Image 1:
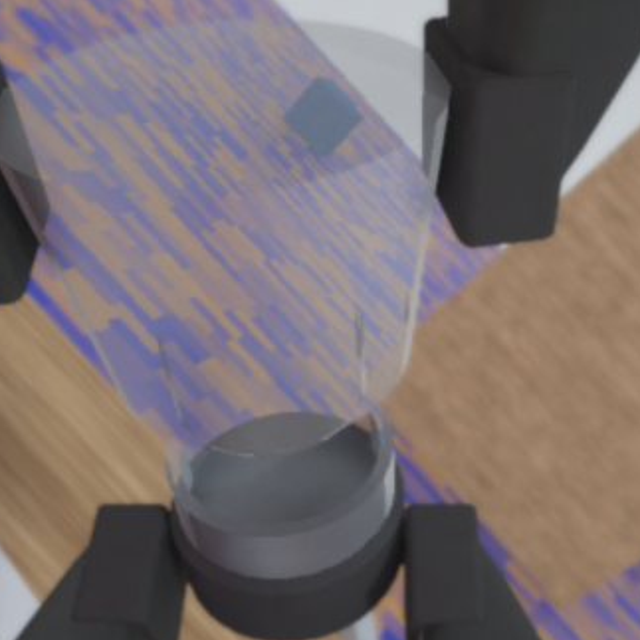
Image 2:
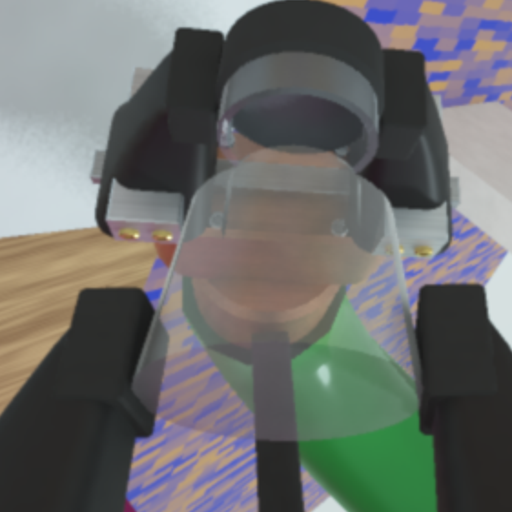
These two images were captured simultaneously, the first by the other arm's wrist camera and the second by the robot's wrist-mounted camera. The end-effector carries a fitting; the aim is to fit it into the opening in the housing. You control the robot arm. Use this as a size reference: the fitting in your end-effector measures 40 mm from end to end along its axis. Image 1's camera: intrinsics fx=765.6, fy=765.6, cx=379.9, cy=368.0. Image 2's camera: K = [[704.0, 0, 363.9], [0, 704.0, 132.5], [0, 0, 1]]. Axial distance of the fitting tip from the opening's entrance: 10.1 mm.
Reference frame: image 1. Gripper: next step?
It's lined up and straight, so slide it straight in.
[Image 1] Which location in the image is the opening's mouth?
[280, 444]
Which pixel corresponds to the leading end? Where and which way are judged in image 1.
[272, 391]
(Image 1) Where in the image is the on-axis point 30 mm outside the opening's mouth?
[251, 261]
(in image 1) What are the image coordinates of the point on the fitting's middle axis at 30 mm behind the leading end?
[238, 180]
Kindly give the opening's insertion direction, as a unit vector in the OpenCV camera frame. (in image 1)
[0.02, 0.76, 0.65]
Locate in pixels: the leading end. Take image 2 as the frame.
[295, 183]
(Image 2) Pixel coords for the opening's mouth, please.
[298, 141]
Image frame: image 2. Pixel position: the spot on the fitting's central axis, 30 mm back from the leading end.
[284, 337]
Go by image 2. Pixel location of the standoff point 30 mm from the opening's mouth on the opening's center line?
[288, 280]
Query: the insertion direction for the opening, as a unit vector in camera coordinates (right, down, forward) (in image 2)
[-0.01, -0.78, 0.63]
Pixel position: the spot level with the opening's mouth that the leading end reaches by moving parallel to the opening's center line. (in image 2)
[298, 141]
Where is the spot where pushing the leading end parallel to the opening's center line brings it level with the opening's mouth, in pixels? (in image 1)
[280, 444]
